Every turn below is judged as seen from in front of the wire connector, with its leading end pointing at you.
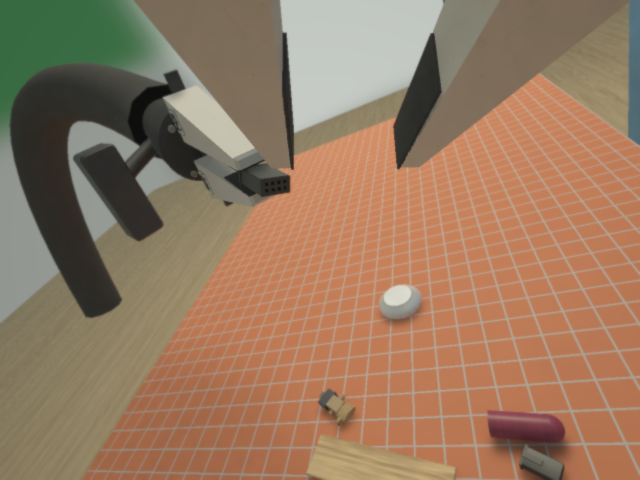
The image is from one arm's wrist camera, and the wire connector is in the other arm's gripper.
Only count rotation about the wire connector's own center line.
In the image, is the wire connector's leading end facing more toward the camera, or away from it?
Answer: Toward

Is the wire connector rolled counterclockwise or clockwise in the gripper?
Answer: Clockwise
